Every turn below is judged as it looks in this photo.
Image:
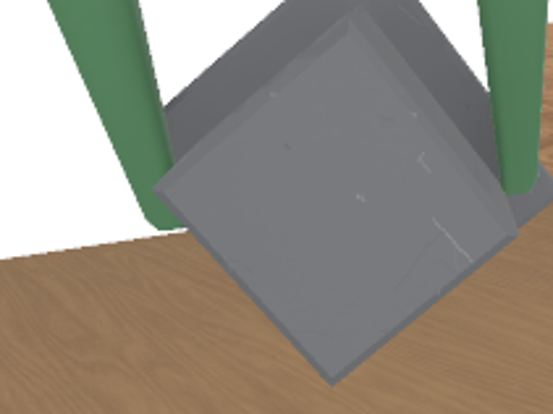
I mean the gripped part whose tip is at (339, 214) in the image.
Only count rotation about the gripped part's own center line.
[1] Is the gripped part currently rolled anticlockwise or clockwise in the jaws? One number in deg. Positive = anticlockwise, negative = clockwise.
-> 32
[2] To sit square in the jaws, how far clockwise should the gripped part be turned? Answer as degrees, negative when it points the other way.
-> 32
